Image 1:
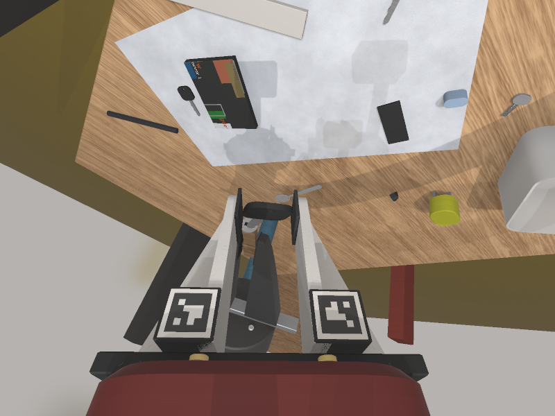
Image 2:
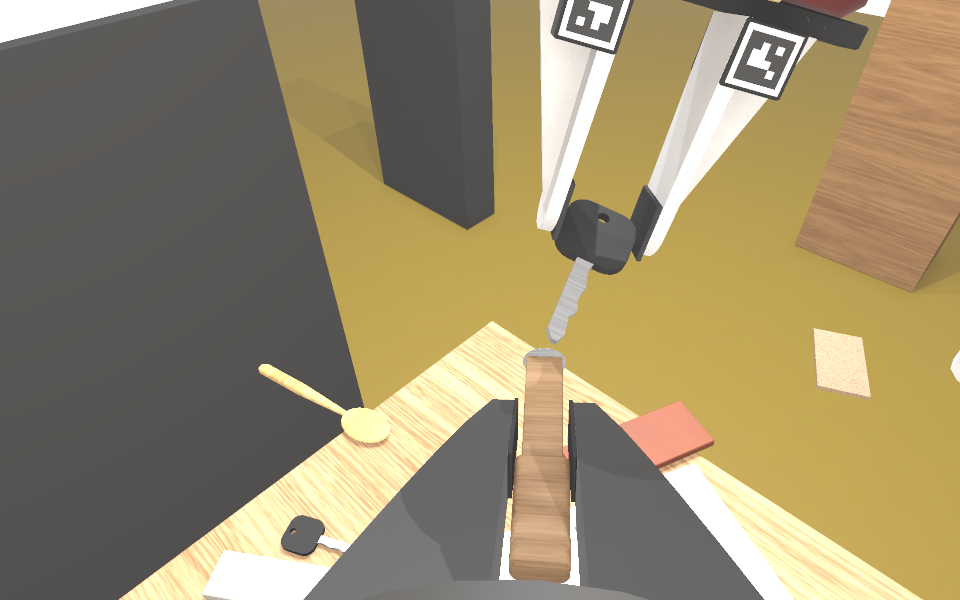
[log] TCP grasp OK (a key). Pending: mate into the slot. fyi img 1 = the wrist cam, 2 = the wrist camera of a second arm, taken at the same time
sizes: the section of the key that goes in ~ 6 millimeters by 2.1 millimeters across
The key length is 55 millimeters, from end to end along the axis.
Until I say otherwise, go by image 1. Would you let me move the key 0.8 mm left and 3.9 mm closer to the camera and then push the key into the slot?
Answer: No. That move goes the wrong way. Tilt the key's rear end 12° left and 16° farther from the camera, pivoting on its leading end. Twist it 17° clockwise, as seen from its rear end. Shift the key 0.8 mm left and 3.9 mm farther from the camera. Then guide it straight in.

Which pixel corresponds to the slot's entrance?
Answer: (249, 224)

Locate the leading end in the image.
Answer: (250, 226)

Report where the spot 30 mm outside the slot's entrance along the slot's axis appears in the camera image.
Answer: (247, 203)

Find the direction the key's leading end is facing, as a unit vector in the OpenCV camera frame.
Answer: [-0.29, 0.25, 0.92]

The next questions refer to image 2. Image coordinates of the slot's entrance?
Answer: (544, 362)

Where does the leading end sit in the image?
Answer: (553, 341)

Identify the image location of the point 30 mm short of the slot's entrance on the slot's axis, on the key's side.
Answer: (546, 289)

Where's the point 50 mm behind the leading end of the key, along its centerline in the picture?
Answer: (602, 220)

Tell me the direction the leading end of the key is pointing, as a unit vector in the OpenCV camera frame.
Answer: [-0.38, 0.75, -0.54]

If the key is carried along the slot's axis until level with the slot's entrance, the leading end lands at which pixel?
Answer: (553, 355)

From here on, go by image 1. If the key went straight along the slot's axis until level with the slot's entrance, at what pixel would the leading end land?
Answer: (250, 229)

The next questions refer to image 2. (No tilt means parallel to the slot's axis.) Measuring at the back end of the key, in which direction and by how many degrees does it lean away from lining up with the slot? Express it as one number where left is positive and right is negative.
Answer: -18°

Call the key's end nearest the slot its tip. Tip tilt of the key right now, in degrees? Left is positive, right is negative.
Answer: +18°

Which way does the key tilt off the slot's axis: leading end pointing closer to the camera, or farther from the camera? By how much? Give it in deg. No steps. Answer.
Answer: Farther, 9°

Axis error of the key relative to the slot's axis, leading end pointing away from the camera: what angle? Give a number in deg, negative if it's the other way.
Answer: +9
